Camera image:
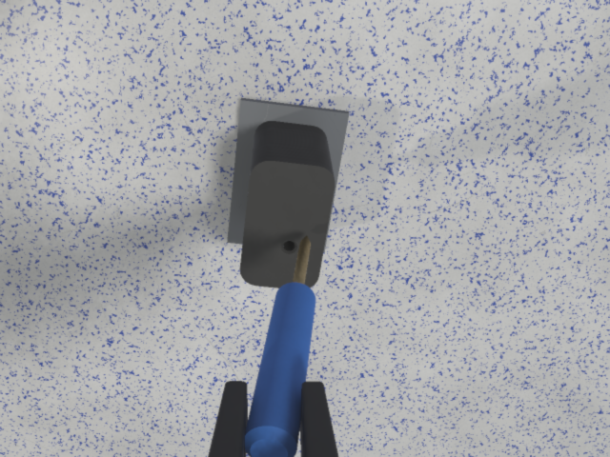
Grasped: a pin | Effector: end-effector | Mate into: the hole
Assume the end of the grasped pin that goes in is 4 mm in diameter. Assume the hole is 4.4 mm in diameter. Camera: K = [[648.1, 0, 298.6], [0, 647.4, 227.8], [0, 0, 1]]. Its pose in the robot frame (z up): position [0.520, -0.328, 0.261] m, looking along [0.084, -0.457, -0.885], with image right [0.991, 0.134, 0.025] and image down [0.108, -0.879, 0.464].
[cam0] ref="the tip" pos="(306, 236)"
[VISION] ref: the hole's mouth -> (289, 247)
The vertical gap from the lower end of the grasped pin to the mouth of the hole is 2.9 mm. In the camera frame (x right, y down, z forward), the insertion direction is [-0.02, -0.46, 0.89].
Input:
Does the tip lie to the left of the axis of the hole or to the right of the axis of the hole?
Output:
Right
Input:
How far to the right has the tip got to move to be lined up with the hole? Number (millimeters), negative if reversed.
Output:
-6.7
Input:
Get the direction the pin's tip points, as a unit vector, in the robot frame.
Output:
[0.12, 0.03, -0.99]
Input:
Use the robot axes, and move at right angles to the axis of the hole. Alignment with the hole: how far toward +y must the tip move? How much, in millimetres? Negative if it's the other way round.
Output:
-7.0
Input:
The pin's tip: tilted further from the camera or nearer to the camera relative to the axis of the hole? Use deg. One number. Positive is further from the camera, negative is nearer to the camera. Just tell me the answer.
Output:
-1
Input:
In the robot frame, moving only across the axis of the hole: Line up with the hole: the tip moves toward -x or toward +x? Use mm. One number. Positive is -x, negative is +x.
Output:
+5.6
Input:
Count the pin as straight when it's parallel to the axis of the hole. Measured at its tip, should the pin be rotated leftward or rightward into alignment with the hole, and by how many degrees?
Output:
Leftward, 7°
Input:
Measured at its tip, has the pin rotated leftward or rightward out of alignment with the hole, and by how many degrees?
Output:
Rightward, 7°
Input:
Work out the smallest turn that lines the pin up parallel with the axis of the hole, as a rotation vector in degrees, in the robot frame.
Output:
[-2, 7, 0]
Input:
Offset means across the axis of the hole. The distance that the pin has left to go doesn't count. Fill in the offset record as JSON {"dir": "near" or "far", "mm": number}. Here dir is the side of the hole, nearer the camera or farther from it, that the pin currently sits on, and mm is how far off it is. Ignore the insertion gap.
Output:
{"dir": "near", "mm": 5.9}
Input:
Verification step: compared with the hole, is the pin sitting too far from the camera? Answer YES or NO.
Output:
NO
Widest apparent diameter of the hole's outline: 12 px
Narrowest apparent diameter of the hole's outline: 10 px
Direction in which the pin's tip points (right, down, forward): [0.10, -0.48, 0.87]
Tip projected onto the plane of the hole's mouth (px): (306, 232)
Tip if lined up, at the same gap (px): (289, 250)
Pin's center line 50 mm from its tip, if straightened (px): (312, 315)
